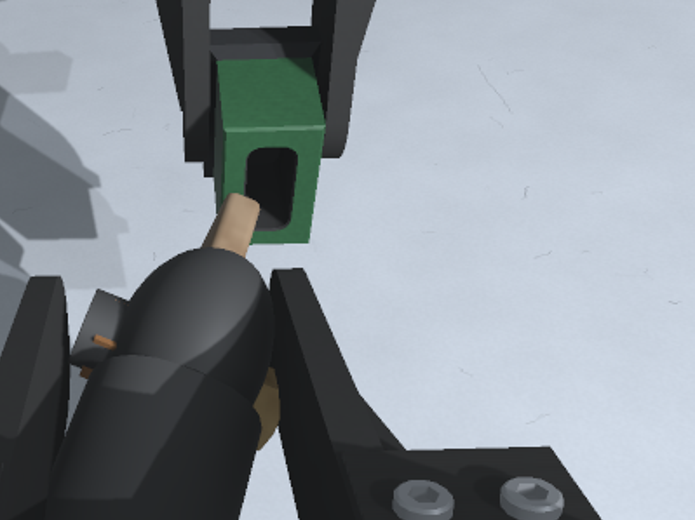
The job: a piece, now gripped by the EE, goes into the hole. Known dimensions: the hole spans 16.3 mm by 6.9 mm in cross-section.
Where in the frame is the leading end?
[230, 226]
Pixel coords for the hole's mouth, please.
[269, 191]
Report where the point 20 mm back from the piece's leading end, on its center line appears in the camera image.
[195, 332]
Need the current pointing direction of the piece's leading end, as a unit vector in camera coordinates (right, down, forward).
[0.28, -0.75, 0.59]
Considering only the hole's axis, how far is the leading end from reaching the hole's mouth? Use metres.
0.005 m
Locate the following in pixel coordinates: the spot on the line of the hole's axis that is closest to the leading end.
[272, 215]
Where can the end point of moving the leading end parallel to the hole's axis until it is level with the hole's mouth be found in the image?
[228, 202]
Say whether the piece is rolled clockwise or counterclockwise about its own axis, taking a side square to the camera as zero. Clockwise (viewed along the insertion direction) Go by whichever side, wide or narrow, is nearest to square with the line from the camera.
Clockwise
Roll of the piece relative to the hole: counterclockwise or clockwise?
Clockwise
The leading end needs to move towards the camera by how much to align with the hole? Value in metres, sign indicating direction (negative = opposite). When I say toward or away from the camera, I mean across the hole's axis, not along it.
0.001
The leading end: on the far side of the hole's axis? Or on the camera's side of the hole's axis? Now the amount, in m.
0.001 m to the far side
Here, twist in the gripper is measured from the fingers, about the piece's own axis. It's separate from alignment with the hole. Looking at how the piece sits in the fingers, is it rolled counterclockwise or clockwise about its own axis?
Clockwise
